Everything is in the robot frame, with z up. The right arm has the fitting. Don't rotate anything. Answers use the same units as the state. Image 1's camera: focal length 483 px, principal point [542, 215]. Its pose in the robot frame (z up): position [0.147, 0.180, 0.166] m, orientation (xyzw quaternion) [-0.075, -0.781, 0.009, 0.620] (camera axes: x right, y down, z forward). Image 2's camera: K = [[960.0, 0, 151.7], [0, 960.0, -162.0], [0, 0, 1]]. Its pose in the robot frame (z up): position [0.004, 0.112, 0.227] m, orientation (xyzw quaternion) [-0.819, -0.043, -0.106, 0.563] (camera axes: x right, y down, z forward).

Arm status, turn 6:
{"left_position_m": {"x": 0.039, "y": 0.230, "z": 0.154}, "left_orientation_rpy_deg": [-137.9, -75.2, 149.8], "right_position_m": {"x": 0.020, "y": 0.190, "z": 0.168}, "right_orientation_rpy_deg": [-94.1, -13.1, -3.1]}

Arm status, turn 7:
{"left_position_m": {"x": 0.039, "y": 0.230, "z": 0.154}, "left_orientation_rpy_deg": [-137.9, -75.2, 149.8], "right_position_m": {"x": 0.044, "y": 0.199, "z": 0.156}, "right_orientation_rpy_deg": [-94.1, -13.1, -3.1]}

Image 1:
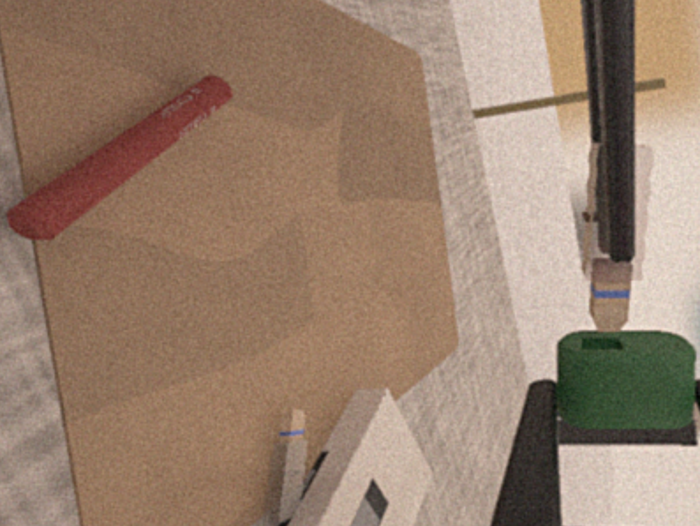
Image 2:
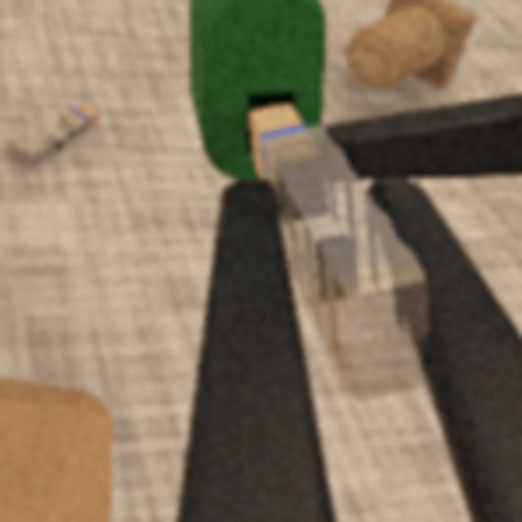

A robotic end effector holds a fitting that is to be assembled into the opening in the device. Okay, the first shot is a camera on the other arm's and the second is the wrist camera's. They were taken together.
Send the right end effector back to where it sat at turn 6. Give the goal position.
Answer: {"x": 0.020, "y": 0.190, "z": 0.168}
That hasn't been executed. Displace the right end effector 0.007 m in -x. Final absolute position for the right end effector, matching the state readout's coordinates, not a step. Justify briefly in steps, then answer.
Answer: Now at {"x": 0.044, "y": 0.199, "z": 0.156}
Move by {"x": -0.007, "y": 0.000, "z": 0.000}
x: 0.044 - 0.007 = 0.037
y: 0.199 + 0.000 = 0.199
z: 0.156 + 0.000 = 0.156
Answer: {"x": 0.037, "y": 0.199, "z": 0.156}
